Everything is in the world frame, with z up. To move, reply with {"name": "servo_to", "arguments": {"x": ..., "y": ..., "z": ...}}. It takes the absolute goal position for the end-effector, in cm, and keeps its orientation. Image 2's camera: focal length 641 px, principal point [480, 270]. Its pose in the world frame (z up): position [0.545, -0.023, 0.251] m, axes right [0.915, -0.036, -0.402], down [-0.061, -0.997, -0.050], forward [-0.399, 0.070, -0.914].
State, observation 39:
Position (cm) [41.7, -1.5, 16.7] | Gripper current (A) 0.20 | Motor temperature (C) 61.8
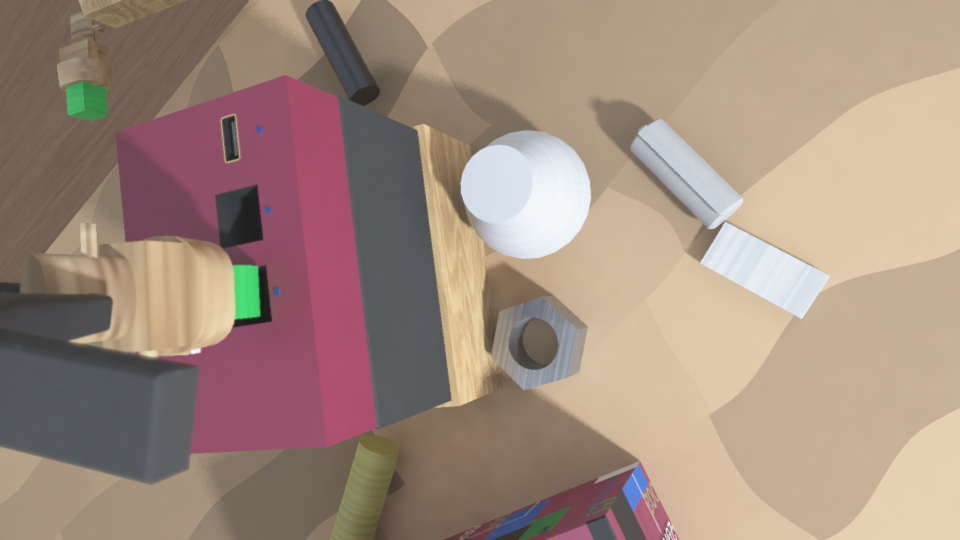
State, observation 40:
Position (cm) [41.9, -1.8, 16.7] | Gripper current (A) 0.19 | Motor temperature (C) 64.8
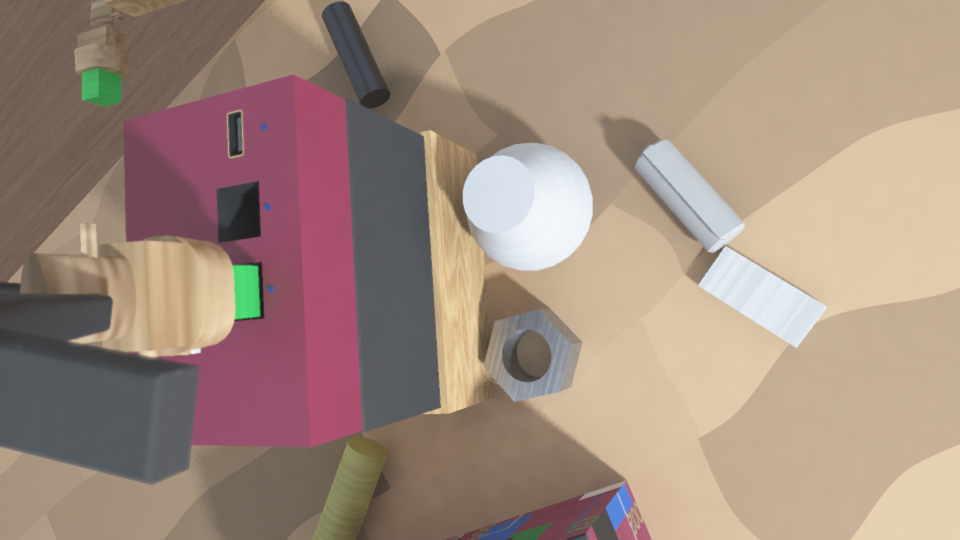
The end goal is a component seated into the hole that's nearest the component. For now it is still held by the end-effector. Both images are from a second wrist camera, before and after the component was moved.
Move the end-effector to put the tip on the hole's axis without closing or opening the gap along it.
{"name": "servo_to", "arguments": {"x": 41.9, "y": -1.8, "z": 16.7}}

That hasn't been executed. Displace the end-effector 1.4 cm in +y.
{"name": "servo_to", "arguments": {"x": 41.9, "y": -0.4, "z": 16.7}}

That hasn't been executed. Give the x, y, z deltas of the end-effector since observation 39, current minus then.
[0.2, -0.3, 0.0]

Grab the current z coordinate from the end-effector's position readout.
16.7
